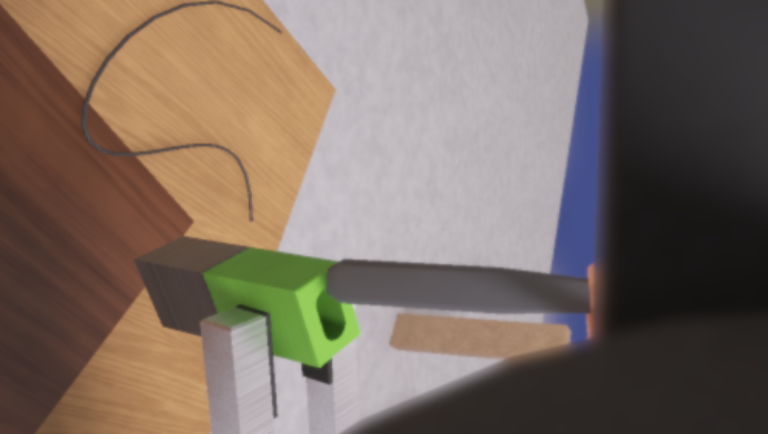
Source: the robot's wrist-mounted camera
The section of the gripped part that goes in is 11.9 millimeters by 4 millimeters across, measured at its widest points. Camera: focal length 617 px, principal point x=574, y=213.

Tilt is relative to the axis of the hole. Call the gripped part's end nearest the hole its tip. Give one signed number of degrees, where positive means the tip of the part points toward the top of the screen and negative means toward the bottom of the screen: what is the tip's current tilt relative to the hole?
-7
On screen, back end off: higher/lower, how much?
Higher, 7°
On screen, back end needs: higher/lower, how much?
Lower, 7°
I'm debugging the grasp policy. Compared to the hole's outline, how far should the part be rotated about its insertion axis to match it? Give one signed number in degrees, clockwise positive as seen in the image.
-28°
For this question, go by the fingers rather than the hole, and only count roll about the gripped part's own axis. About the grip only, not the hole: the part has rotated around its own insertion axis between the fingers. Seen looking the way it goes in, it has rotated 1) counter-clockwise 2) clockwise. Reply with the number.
2
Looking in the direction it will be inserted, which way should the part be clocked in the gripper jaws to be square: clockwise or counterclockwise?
Counterclockwise
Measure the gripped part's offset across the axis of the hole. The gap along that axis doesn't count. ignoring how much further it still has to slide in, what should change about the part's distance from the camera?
make it farther
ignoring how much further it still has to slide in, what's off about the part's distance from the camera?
it's too close
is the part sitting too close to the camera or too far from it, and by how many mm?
too close to the camera, 6 mm
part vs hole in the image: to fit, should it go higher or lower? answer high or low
low
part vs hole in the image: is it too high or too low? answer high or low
high
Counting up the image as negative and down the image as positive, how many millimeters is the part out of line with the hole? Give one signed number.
-9 mm
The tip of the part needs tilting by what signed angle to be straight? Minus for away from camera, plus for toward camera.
-14°
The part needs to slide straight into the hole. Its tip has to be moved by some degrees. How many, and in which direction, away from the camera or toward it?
14 degrees, away from the camera.
